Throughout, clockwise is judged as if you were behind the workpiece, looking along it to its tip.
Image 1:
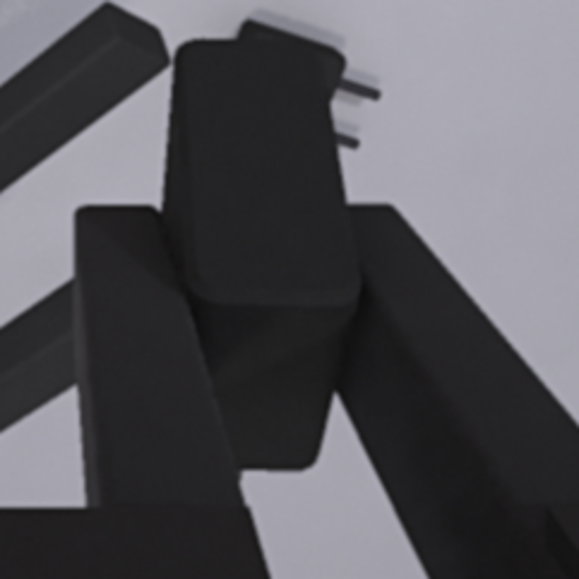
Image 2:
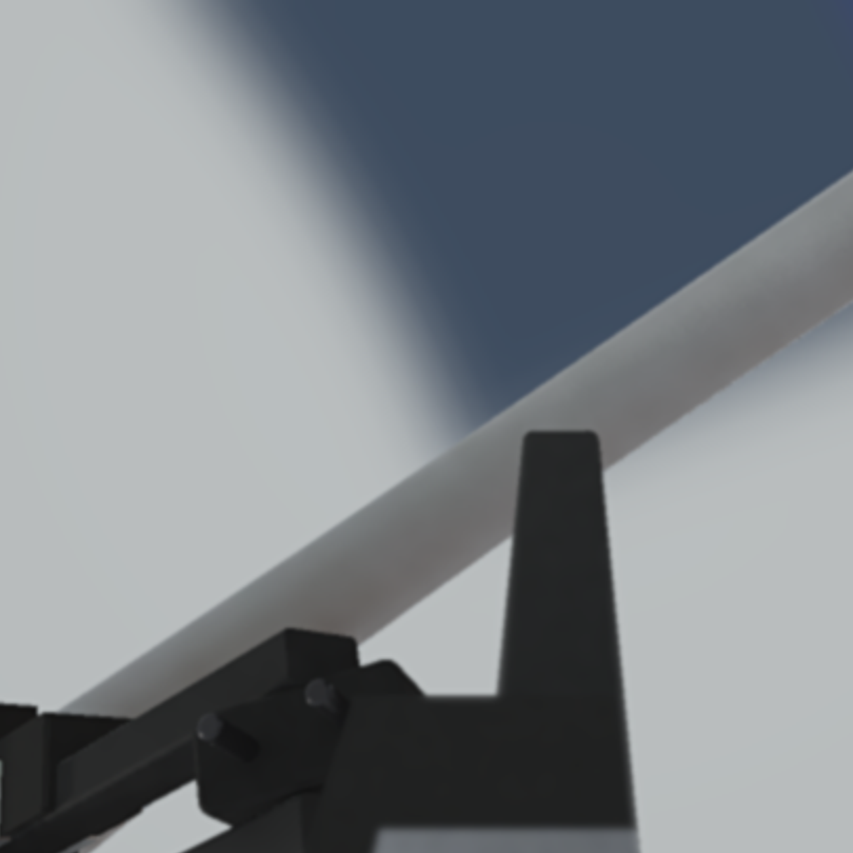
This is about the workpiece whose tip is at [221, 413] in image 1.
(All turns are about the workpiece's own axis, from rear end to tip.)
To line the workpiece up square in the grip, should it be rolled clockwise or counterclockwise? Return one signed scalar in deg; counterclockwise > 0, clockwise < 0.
2
